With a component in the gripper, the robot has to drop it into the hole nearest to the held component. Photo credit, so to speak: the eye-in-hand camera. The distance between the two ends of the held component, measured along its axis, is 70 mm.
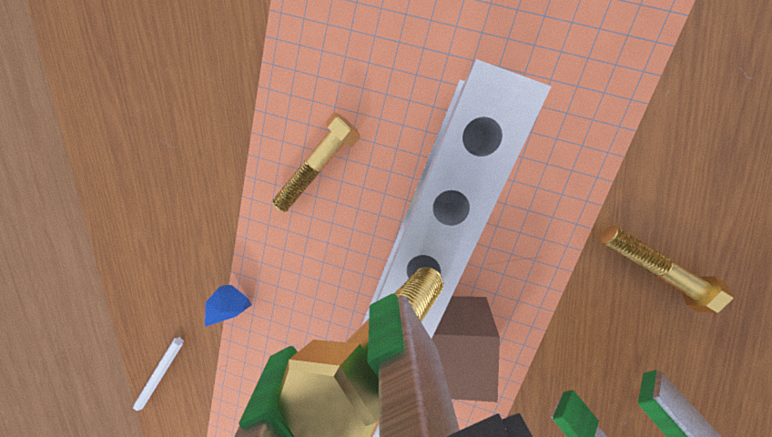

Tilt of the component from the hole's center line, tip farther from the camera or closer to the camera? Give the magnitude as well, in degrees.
farther, 3°
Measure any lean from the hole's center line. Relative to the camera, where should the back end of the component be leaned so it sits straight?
Away from the camera
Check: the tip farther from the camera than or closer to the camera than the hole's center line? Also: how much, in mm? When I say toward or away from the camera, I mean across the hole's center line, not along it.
farther, 3.5 mm
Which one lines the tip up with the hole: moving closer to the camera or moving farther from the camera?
closer
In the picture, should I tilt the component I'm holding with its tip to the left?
Yes
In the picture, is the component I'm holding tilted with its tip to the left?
No
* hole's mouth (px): [423, 271]
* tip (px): [428, 282]
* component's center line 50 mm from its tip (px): [367, 355]
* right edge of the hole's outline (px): [440, 272]
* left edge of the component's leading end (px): [413, 279]
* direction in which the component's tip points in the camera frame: [0.40, -0.16, 0.90]
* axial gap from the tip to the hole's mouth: 1.6 mm
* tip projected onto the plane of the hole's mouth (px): [428, 280]
